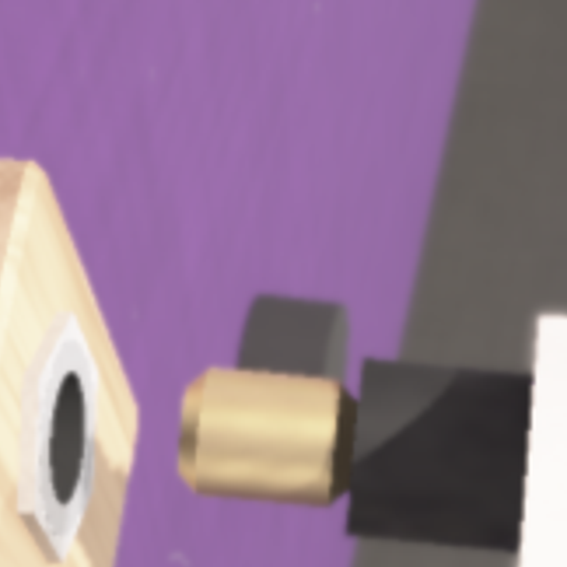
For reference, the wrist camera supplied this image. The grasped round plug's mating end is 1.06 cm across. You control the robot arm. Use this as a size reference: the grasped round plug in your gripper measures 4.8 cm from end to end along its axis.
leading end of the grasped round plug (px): (184, 429)
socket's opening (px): (67, 438)
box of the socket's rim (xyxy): [48, 371, 85, 505]
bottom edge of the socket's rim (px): (63, 505)
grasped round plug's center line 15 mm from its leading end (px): (365, 447)
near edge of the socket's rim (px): (49, 437)
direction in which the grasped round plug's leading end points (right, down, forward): [-0.99, -0.10, -0.03]
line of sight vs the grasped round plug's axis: 85°
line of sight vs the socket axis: 75°
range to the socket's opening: 14.3 cm
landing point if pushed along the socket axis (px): (71, 423)
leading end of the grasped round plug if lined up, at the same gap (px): (181, 444)
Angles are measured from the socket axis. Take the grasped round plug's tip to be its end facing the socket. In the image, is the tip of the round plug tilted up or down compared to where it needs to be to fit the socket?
up
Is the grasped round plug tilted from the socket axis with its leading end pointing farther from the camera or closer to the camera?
closer
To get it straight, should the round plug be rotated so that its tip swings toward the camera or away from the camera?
Away from the camera
